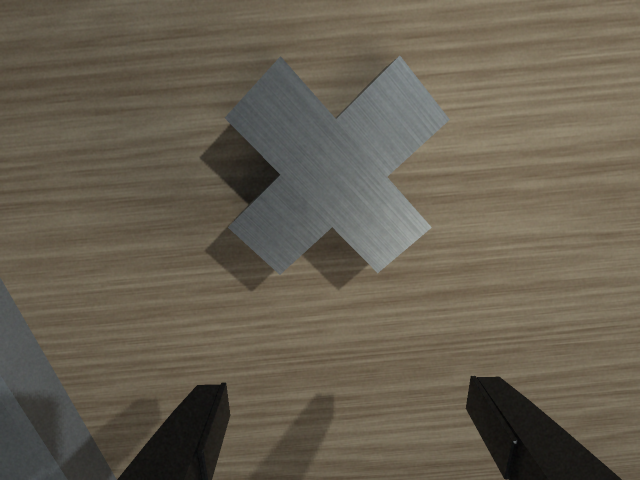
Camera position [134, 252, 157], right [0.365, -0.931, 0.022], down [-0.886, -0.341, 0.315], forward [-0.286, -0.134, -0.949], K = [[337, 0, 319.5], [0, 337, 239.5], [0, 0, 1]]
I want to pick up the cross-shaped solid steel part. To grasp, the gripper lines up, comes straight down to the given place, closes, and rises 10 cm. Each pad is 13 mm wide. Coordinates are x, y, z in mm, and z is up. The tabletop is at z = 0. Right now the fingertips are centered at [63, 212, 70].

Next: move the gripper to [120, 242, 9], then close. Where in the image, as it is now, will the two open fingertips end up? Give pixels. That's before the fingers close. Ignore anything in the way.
[233, 171] and [410, 168]

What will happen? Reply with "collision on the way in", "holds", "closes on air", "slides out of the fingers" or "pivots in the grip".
holds
